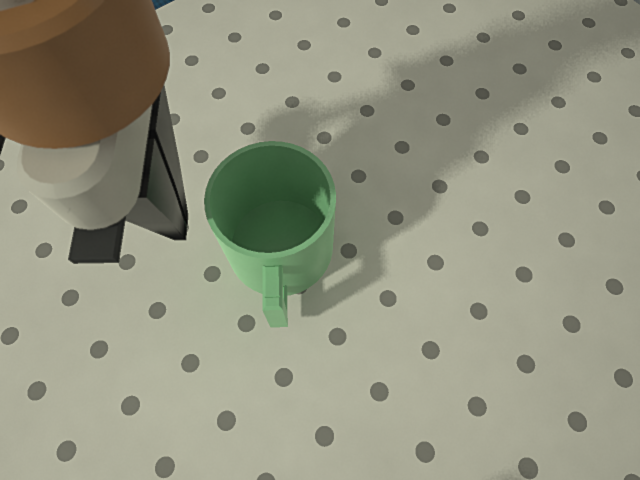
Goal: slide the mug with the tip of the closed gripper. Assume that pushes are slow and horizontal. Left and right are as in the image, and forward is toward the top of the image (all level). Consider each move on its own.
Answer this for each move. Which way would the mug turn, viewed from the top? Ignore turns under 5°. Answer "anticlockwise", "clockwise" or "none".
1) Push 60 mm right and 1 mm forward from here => none
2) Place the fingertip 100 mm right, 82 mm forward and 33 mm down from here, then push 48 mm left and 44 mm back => anticlockwise
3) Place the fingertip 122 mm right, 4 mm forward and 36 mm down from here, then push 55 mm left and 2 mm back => none
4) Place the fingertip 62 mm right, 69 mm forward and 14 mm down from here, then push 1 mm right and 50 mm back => none
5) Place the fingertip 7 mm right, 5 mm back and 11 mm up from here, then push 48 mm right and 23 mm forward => clockwise
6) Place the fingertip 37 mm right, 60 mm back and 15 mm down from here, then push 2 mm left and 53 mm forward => clockwise
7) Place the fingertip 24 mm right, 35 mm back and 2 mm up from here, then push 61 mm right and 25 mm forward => anticlockwise
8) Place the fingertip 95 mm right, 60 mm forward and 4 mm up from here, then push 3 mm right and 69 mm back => clockwise
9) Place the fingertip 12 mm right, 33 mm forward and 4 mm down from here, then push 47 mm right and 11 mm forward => clockwise
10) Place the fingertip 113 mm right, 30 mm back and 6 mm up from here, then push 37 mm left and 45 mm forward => anticlockwise
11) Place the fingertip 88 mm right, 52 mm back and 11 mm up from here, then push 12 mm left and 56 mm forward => anticlockwise
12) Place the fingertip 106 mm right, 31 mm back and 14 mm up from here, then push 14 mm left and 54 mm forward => anticlockwise
